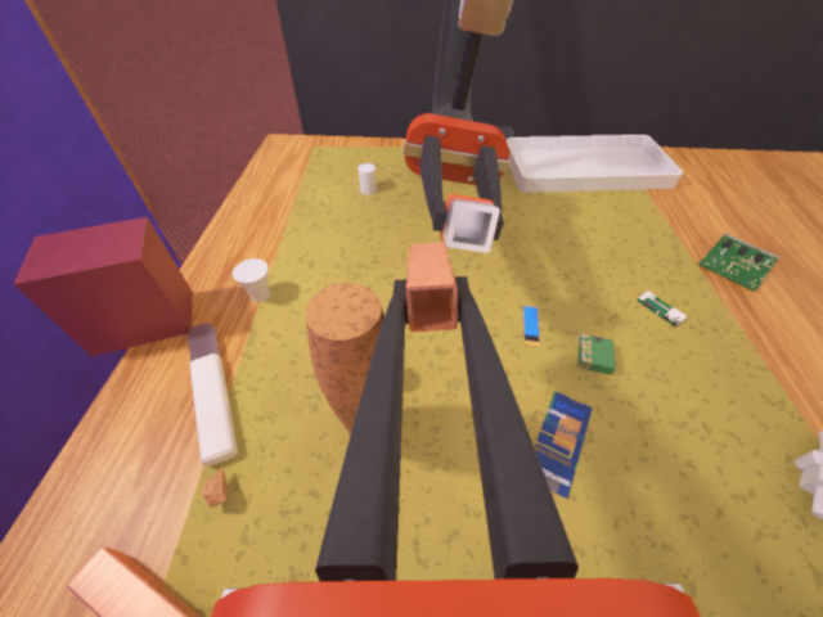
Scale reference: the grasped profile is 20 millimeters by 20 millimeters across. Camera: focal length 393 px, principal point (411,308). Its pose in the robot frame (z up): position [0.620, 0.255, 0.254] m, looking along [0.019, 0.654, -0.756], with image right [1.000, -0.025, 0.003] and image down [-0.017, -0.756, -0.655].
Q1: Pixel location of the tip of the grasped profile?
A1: (428,260)
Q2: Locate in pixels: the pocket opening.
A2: (472,227)
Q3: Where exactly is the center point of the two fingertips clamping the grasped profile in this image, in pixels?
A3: (431,290)
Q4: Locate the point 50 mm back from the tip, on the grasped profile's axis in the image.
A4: (431,293)
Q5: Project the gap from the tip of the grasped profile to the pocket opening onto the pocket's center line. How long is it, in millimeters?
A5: Hard to tell when looking along the axis: roughly 18 to 44 mm. A side view would settle it.
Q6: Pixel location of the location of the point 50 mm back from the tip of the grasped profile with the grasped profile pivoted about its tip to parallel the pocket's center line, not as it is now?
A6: (435,290)
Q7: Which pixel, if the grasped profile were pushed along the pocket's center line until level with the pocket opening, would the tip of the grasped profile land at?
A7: (425,250)
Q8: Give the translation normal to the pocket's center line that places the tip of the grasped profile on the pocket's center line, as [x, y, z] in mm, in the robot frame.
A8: [28.1, 6.1, 12.0]
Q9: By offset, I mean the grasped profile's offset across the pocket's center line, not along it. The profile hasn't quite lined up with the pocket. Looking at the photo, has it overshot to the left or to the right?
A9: It has overshot to the left.
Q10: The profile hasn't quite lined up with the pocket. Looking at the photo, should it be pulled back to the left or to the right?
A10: It should be pulled back to the right.
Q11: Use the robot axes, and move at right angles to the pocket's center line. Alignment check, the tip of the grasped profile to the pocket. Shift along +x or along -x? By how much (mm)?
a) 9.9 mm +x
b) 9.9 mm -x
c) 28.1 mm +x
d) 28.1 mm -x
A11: c
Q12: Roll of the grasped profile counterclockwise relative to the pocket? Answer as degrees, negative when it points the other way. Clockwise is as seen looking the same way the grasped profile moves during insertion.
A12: 13.4
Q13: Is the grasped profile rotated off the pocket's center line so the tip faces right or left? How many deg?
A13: right, 2.2 degrees
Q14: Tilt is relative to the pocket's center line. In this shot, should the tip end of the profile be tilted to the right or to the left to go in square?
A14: It should be tilted to the left.
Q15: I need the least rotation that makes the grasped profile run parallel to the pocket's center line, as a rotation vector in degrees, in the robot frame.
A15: [-1, 1, 2]
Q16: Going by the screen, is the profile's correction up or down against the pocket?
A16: The correction is up on the screen.
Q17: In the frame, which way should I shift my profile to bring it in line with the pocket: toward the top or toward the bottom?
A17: top
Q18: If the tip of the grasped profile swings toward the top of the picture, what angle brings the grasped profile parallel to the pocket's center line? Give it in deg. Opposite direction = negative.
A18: -1.4
